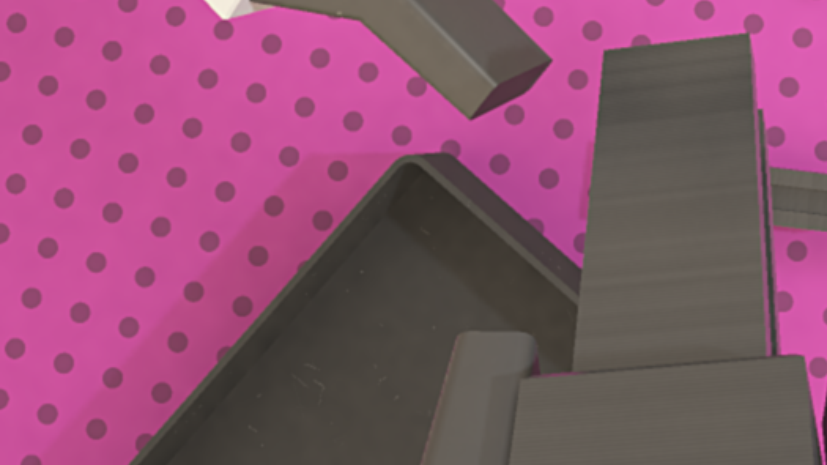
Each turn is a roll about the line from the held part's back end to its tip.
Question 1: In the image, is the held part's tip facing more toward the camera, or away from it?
Away

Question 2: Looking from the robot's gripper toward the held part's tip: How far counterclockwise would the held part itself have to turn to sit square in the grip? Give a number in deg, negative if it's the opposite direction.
-10

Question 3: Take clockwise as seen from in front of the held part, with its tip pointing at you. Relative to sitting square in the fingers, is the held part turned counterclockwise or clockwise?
Clockwise
